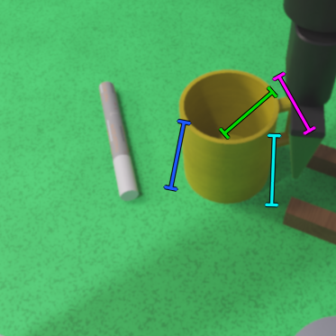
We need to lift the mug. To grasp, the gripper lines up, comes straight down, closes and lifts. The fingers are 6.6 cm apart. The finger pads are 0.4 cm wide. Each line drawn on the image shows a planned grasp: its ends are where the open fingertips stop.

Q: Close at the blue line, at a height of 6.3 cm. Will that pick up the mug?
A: No
